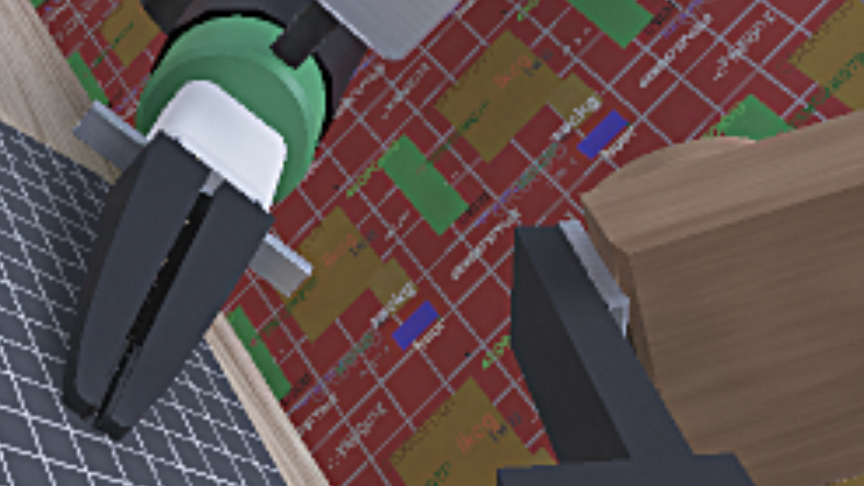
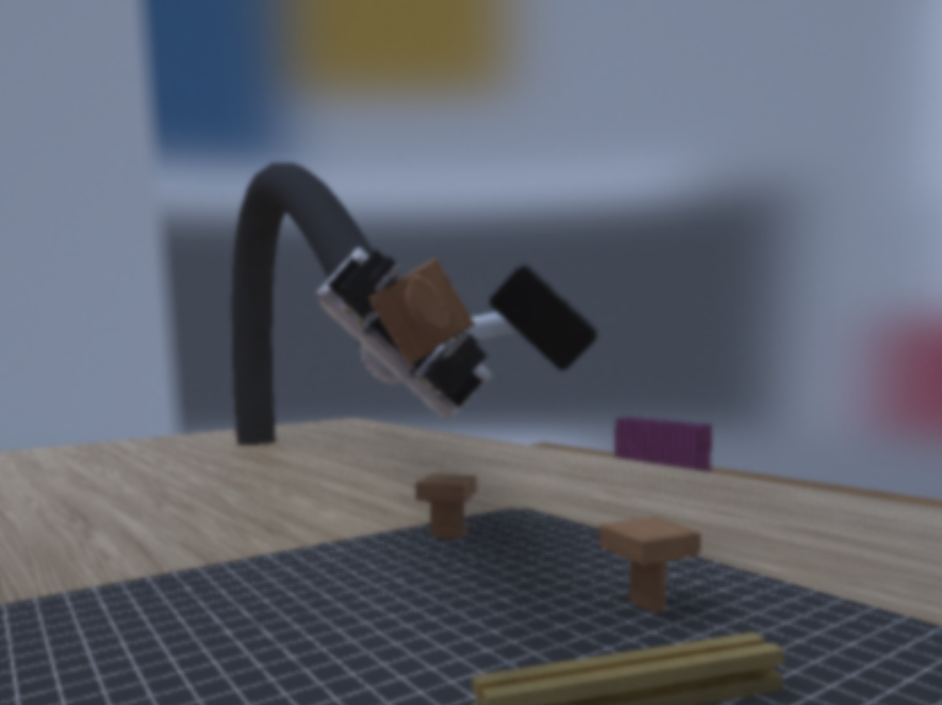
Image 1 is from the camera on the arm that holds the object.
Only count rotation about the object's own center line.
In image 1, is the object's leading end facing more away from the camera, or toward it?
away

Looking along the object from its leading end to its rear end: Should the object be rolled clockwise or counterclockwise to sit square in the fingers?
counterclockwise

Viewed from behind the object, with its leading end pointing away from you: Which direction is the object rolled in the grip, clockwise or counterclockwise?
counterclockwise
